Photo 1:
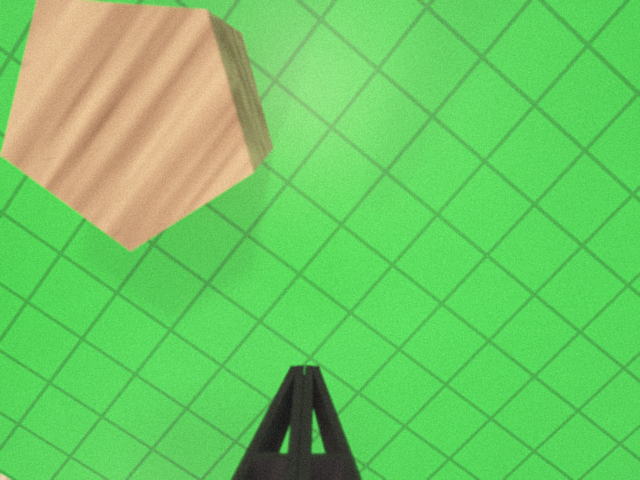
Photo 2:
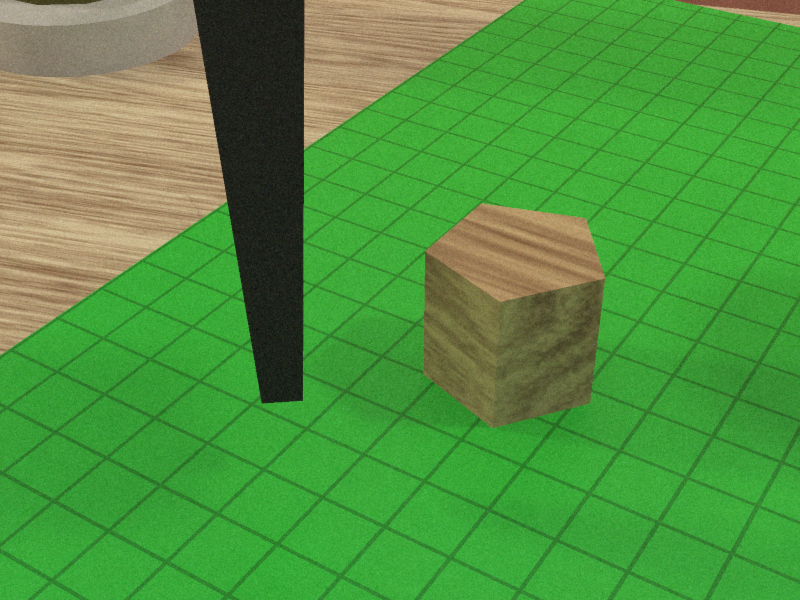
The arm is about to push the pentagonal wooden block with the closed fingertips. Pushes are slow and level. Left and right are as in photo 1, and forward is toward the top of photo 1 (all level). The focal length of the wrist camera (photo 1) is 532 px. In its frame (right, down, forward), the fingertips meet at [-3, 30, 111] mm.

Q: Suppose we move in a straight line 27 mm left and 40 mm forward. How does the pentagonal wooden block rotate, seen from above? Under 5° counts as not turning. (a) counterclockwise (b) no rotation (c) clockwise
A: c

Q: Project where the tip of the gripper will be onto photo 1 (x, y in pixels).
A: [162, 193]

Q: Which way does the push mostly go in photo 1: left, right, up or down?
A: up
